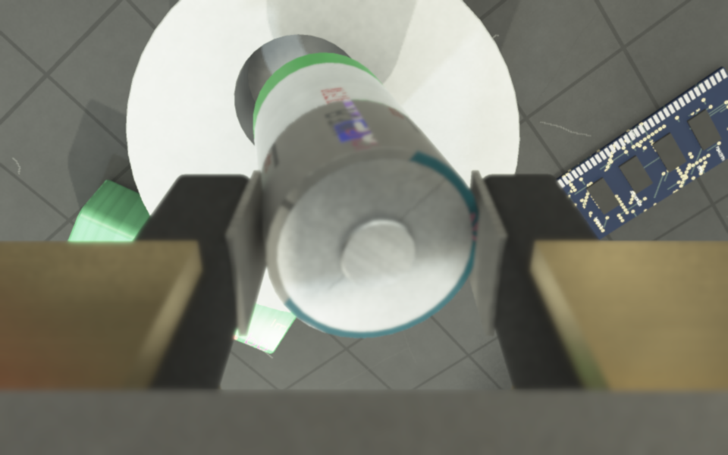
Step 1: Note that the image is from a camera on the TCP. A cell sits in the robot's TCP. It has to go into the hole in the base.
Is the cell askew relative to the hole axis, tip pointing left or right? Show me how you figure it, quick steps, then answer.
Tip at (323, 122)
50 mm back along its center line: (363, 218)
If it were straight, that would be at (316, 219)
The difference has a component of 46.1 px right
At about 6.06 px/mm, that's 46.1 / 6.06 = 7.6 mm
Its rear end leans asin(7.6 / 50) = 9° that way, so its tip points left
Answer: Left
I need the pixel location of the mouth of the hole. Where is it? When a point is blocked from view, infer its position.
(302, 103)
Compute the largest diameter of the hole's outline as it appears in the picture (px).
136 px
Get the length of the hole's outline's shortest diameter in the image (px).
130 px
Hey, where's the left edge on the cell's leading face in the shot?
(253, 116)
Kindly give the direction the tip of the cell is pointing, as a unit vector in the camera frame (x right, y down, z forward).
[-0.20, -0.47, 0.86]
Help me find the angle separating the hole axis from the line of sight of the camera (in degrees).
17°
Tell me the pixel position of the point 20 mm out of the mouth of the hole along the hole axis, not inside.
(297, 129)
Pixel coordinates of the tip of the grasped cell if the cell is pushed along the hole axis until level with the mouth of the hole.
(324, 105)
